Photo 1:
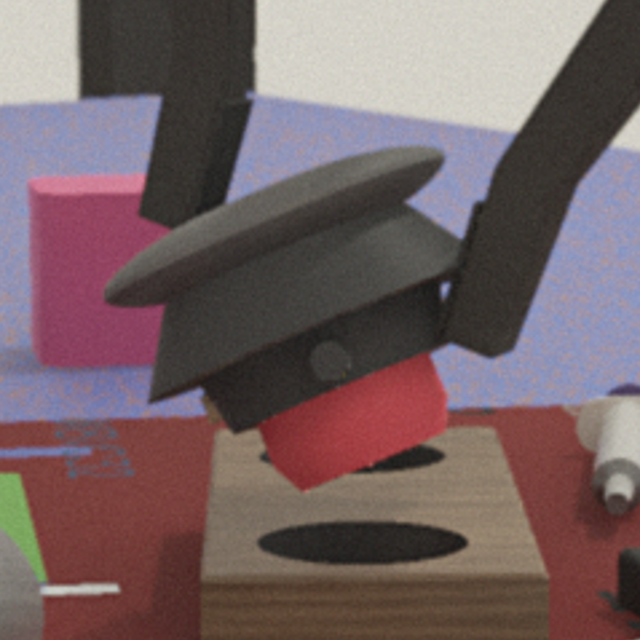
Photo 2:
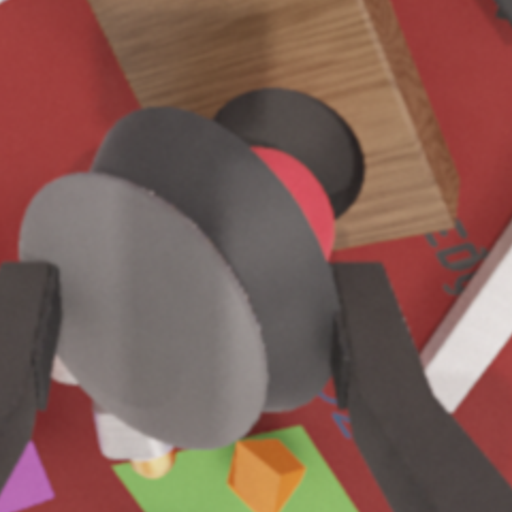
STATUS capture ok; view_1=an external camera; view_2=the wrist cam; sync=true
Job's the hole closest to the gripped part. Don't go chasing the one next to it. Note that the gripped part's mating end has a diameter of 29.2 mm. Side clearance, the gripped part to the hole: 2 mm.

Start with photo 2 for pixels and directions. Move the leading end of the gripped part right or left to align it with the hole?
Left
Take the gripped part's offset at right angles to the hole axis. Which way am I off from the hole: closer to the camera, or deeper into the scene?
Deeper into the scene.
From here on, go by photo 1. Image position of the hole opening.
(362, 542)
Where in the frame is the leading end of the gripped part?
(373, 462)
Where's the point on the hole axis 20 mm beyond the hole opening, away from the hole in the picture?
(362, 416)
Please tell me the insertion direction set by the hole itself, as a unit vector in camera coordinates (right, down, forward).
[0.01, 0.99, 0.16]
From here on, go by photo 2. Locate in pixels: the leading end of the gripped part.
(281, 208)
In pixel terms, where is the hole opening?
(282, 161)
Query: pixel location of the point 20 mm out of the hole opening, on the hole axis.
(258, 217)
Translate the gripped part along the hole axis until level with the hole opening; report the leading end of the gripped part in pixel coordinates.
(296, 171)
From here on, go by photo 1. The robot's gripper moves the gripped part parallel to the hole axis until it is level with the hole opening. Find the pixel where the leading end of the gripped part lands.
(374, 546)
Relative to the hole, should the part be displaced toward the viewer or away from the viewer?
Away from the viewer
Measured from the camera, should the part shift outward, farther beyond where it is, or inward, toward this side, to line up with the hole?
Outward
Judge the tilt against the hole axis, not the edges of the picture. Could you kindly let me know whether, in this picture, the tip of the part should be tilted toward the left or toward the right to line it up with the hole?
The tip should be tilted toward the left.
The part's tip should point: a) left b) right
a
